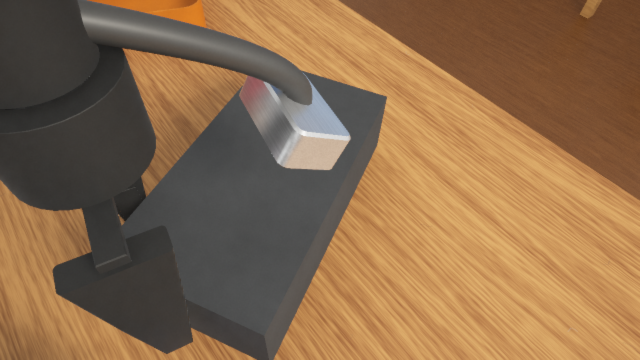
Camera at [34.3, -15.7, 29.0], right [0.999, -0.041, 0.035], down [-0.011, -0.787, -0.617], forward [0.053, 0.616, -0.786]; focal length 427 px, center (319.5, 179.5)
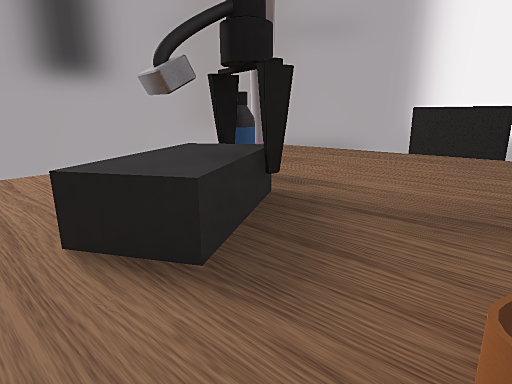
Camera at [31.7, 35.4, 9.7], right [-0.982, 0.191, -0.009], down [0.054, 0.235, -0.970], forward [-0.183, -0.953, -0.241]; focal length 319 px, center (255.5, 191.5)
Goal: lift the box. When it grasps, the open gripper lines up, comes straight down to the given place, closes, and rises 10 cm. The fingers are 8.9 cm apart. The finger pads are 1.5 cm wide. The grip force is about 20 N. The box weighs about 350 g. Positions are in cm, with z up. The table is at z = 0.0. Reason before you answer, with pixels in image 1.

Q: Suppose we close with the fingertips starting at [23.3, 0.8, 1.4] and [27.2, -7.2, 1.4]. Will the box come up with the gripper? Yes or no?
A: Open fingertips: [148, 236] and [183, 347]
Their height above the table: 1.4 cm
Way in: clear.
The fingers overlap it by 4.5 cm from their tips.
They meet a corner or a slope.
That's too steep for friction to hold.
Answer: No
